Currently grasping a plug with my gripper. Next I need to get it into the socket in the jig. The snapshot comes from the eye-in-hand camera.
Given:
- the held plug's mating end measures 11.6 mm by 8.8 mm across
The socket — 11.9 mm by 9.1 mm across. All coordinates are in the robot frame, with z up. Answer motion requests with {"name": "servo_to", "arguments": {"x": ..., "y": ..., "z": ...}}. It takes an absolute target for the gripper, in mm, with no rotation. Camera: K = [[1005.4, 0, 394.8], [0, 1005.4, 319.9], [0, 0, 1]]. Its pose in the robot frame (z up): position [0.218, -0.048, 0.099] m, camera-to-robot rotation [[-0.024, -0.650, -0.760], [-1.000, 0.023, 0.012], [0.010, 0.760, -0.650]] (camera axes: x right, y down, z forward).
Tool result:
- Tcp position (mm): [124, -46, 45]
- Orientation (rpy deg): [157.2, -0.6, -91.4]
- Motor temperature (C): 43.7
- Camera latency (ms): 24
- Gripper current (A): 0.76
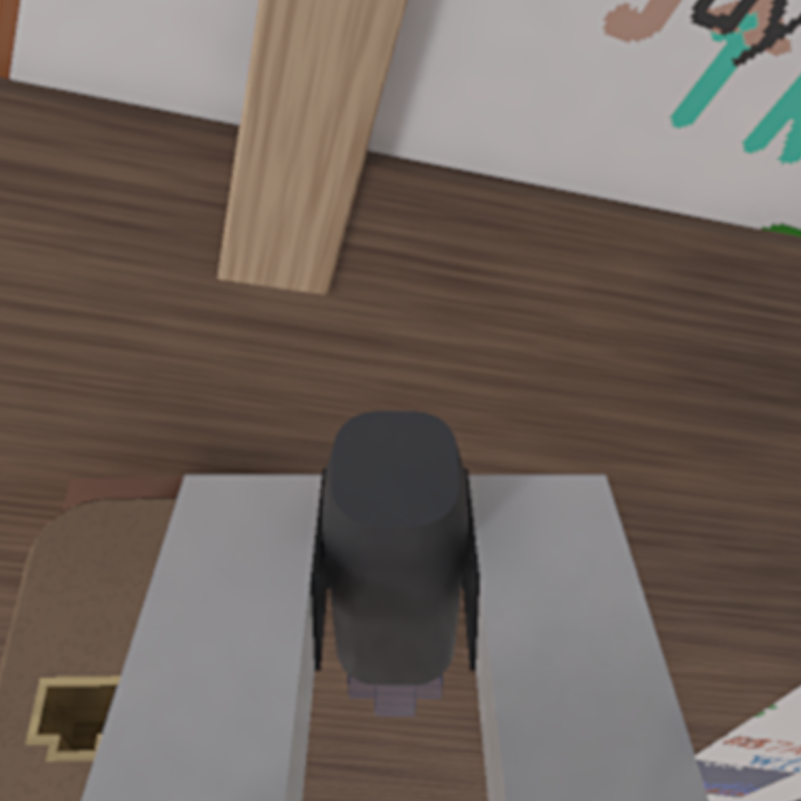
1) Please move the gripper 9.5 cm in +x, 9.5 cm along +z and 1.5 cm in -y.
{"name": "servo_to", "arguments": {"x": 219, "y": -61, "z": 140}}
